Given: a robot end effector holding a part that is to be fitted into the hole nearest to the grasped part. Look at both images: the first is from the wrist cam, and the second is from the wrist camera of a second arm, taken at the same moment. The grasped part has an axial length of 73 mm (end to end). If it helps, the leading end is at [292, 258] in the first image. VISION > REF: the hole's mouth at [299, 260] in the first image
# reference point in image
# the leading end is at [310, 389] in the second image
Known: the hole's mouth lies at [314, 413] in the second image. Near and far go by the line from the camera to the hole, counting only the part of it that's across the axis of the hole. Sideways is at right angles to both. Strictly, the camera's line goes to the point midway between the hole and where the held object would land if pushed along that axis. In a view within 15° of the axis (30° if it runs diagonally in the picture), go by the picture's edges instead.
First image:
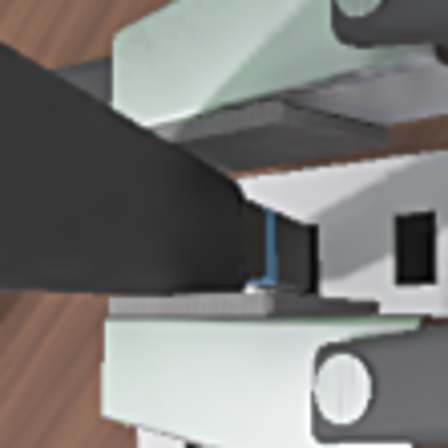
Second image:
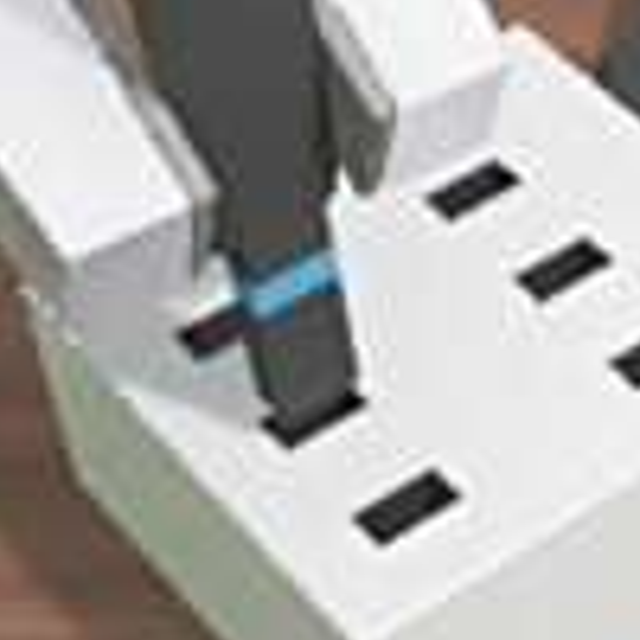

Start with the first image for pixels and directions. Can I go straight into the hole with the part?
Yes. It's lined up and straight, so slide it straight in.
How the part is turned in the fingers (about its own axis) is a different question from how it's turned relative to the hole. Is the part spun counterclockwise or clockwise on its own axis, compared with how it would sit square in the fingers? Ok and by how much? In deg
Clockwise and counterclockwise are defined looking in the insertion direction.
Counterclockwise, 5 degrees
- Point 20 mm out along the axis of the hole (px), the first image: [239, 241]
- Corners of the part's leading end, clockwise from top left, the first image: [275, 228], [308, 224], [310, 290], [277, 292]
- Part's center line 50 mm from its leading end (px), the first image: [71, 188]
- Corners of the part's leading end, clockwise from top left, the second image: [256, 398], [335, 353], [363, 380], [283, 426]
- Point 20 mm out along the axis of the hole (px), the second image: [274, 226]
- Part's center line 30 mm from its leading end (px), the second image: [246, 97]
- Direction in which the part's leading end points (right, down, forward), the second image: [0.02, 0.74, 0.67]
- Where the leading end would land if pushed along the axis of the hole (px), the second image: [315, 413]
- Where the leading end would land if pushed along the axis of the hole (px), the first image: [299, 261]
